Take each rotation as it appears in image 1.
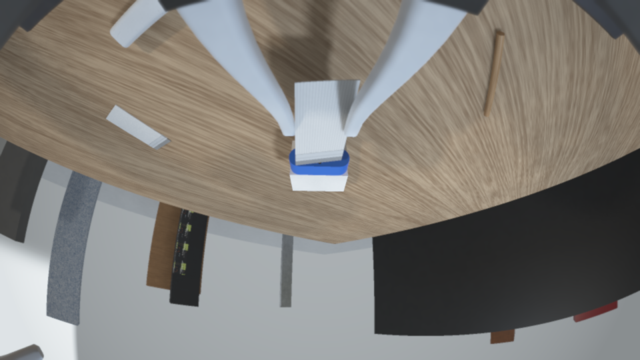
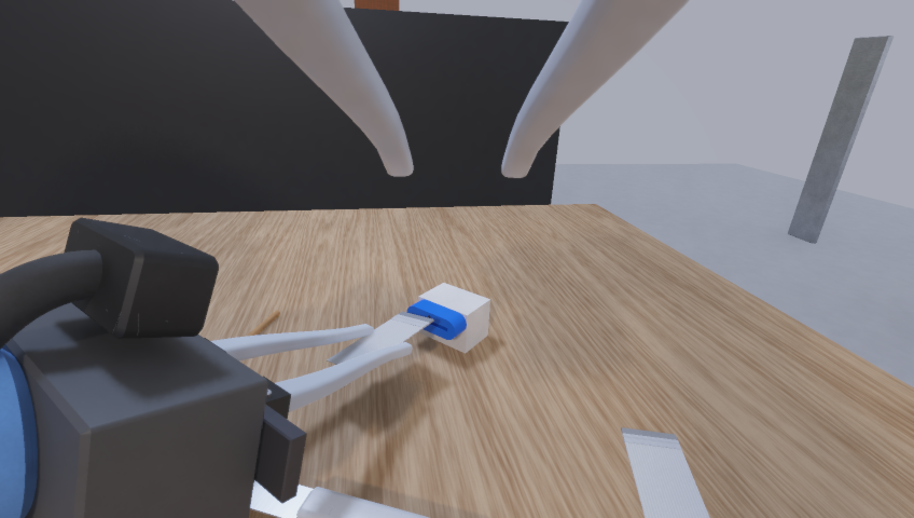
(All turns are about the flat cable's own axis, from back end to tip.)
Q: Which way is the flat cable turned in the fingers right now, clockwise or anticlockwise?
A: anticlockwise

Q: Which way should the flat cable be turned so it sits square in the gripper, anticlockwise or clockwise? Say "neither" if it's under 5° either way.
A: clockwise
